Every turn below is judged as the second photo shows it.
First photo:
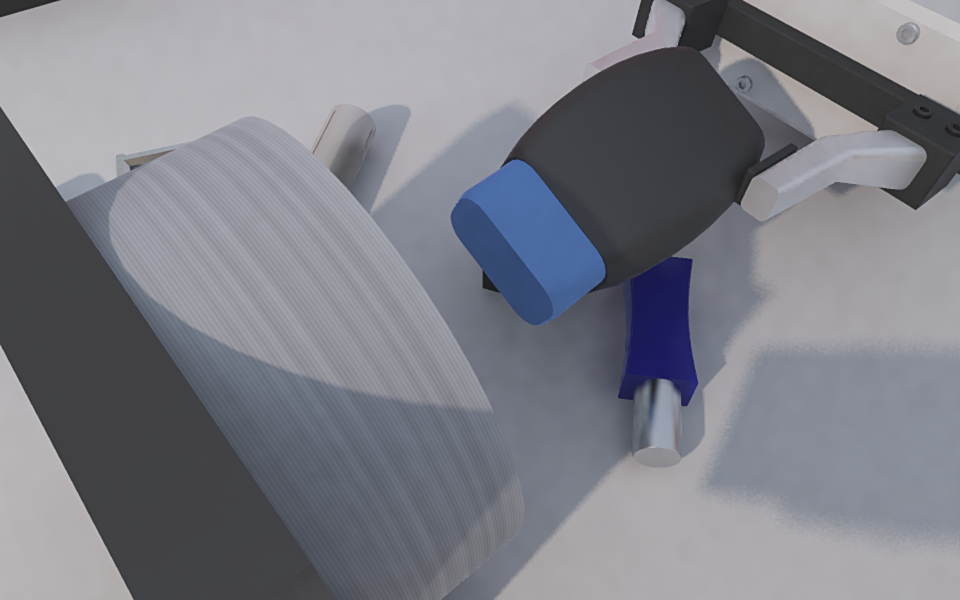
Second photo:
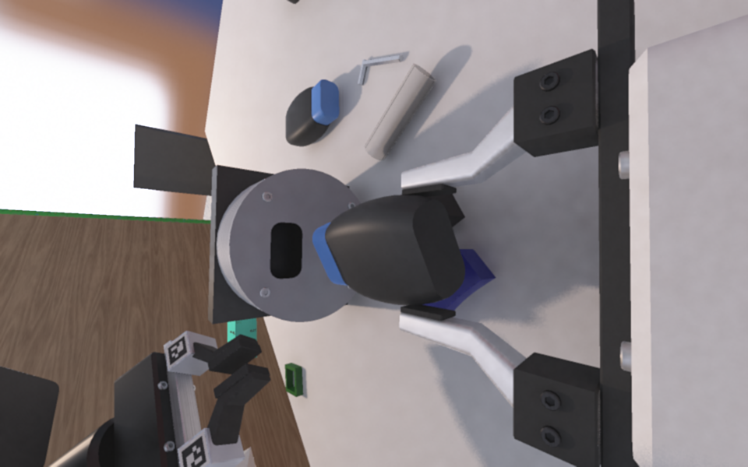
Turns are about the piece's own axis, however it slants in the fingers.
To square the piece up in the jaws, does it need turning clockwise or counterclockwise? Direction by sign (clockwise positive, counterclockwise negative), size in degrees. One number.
26
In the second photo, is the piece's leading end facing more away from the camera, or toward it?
Away
